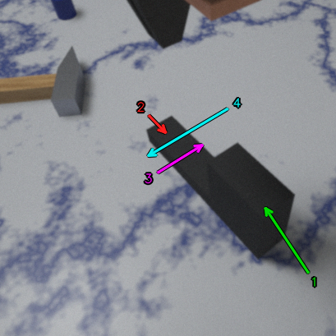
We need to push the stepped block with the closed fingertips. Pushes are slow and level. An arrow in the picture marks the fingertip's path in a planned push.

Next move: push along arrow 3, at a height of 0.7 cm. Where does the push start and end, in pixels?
From [158, 172] to [201, 145]

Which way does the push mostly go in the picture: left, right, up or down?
right

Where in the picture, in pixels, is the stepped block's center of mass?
[228, 187]

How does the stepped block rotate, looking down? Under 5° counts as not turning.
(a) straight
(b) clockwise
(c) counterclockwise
b
